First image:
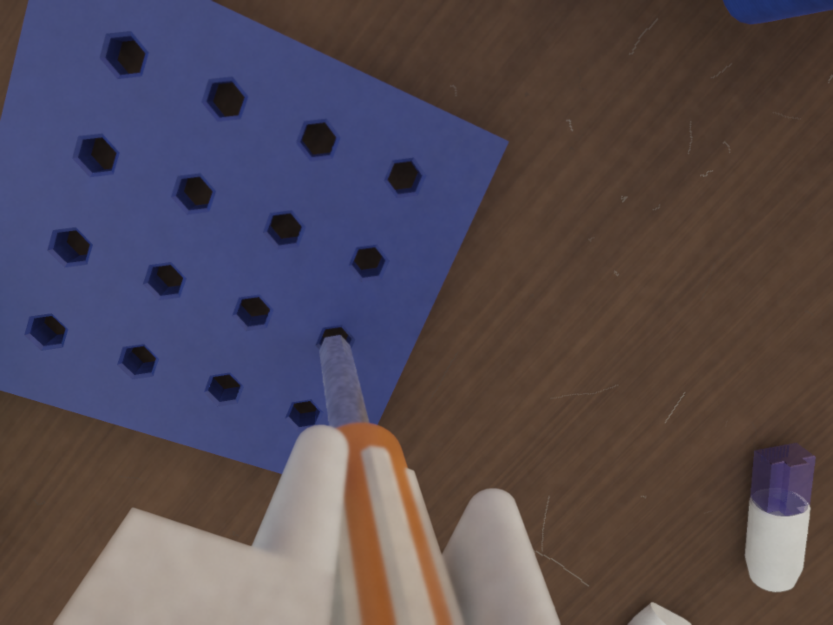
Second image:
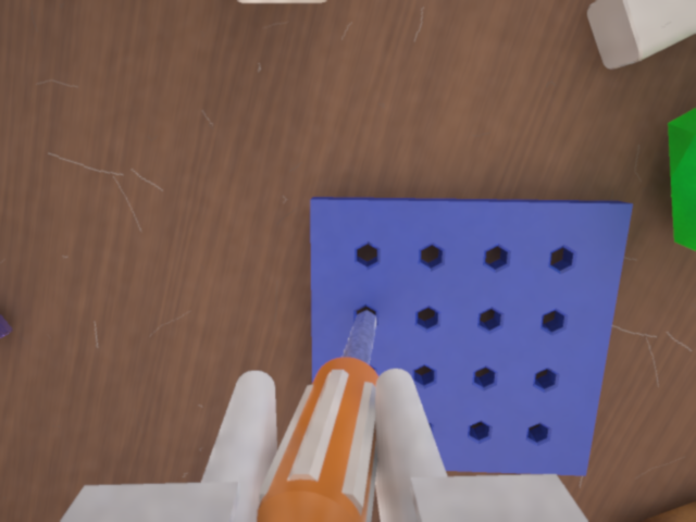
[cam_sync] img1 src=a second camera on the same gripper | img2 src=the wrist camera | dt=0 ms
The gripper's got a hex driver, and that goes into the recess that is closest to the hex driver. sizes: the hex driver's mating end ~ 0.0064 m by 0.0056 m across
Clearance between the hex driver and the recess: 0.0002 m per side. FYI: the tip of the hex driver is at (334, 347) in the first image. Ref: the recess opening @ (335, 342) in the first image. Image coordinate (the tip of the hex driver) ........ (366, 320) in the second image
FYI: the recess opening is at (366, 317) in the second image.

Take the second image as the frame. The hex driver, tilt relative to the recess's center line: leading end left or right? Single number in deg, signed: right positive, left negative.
6

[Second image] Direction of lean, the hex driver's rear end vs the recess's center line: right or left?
Left

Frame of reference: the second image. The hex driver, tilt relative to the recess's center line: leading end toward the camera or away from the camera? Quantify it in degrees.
1° away
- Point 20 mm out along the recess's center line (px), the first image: (335, 383)
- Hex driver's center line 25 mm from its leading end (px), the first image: (346, 410)
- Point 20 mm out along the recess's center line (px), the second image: (366, 347)
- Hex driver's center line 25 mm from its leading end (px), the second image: (356, 357)
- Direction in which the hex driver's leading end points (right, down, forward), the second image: [0.14, -0.23, 0.96]
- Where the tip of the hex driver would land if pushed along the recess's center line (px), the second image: (366, 317)
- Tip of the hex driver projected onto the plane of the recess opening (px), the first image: (334, 342)
